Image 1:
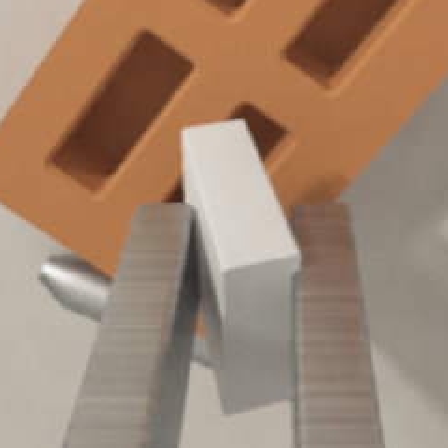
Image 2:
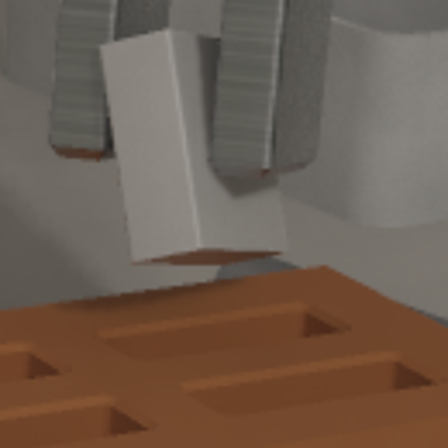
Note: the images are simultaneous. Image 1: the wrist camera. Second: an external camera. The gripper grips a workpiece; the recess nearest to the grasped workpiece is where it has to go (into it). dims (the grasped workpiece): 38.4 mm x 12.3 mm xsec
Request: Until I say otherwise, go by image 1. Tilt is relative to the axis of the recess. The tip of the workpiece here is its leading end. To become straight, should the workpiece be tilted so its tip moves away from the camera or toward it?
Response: It should be tilted so its tip moves away from the camera.
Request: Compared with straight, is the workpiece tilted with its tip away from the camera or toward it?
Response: It's tilted with its tip toward the camera.
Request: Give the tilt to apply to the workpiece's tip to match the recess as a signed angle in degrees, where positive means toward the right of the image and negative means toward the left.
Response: +23°
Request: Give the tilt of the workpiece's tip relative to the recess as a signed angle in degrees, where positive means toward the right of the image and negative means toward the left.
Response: -23°
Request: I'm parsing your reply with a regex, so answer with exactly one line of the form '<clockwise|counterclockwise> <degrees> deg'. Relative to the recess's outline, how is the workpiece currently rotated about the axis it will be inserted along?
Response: counterclockwise 37 deg
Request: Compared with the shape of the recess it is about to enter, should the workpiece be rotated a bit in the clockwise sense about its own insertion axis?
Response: Yes
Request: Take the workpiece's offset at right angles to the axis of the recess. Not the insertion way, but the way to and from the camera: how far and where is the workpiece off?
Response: 4.3 mm too close to the camera
